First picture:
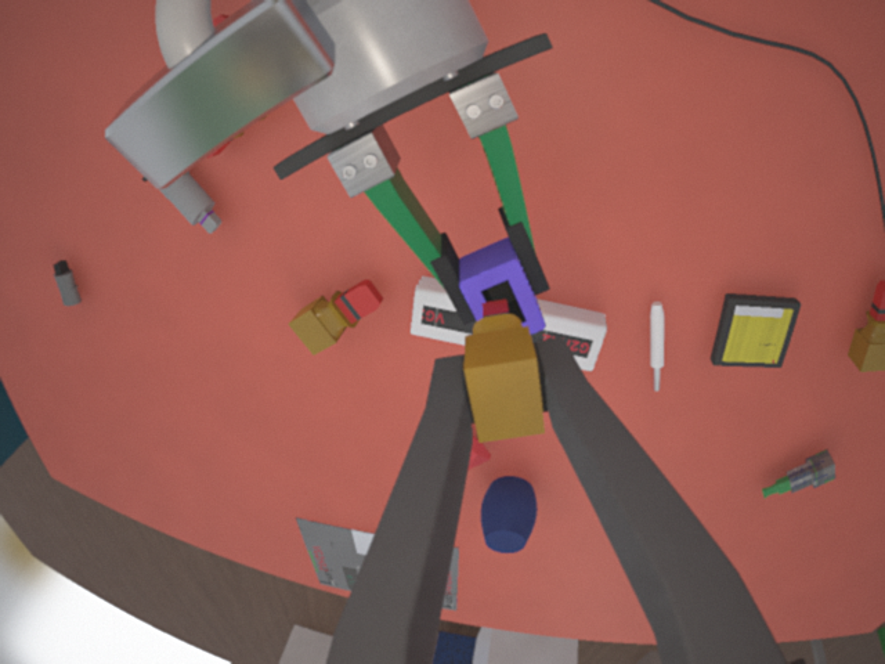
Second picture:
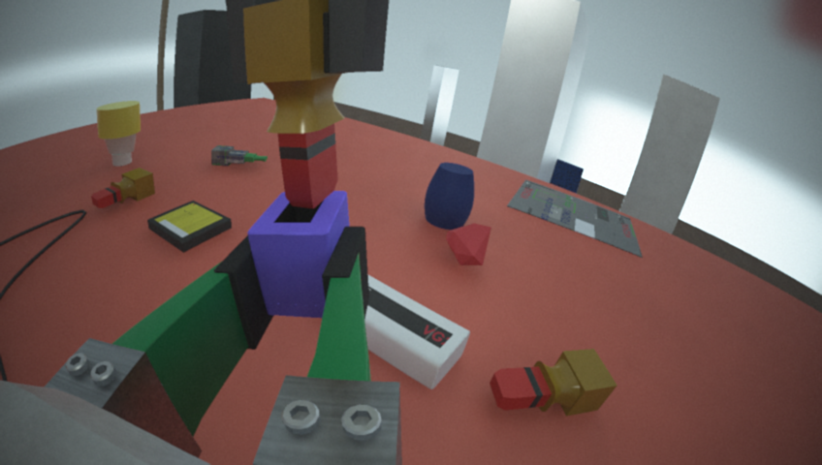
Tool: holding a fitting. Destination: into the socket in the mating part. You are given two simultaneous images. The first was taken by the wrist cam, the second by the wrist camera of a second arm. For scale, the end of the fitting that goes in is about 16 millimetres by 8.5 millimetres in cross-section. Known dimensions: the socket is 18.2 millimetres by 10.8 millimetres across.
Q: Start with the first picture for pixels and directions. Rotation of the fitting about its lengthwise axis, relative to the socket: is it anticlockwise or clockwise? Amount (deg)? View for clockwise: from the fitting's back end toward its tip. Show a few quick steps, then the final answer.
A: Across its tip, its midline runs from [487, 319] to [506, 316]
Matched to the socket, that would run from [488, 321] to [505, 314]
So it's rolled about 14° clockwise
Answer: Clockwise, 14 degrees
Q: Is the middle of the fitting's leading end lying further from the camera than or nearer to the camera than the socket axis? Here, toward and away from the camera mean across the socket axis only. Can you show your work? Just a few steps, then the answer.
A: The first picture: tip at [497, 318], socket at [504, 306]
The second picture: tip at [313, 198], socket at [300, 209]
Let g be the gap along the axis, d the offset away from the first picture's camera, and s the offset to the right in the first picture
s ≈ -3.2 mm
In the first picture it looks 3.6 mm out along the axis: 0.42 g + 0.91 d + 0.02 s = 3.6
In the second picture it looks 2.6 mm out along the axis: 0.93 g + 0.32 d + 0.21 s = 2.6
Solving: g = 2.5 mm, d = 2.9 mm
Answer: Further
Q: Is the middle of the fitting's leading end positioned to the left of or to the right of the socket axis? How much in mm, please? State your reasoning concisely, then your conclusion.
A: Tip at [497, 318], socket at [504, 306]
Gap along the axis ≈ 2.6 mm
Pushed straight in, it lands at [496, 314]
Its miss has a component of 8.7 px to the left
Scale that way ≈ 2.75 px/mm
Offset = 8.7 / 2.75 = 3.2 mm
Answer: Left, 3.2 mm
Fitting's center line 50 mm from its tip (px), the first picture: [505, 394]
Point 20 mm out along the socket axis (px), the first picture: [509, 331]
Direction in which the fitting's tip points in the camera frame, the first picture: [0.05, -0.44, 0.90]
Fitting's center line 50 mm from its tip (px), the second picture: [301, 19]
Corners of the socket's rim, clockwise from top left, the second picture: [292, 197], [325, 197], [310, 223], [273, 223]
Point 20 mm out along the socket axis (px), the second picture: [293, 141]
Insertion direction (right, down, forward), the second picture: [0.00, 0.89, 0.46]
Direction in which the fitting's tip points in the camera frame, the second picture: [-0.01, 0.87, 0.49]
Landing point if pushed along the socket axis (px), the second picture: [314, 206]
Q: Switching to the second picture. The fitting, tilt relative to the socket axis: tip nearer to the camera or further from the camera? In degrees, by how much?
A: Further, 2 degrees
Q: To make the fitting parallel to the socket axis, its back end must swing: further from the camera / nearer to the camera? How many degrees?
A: Further, 2 degrees
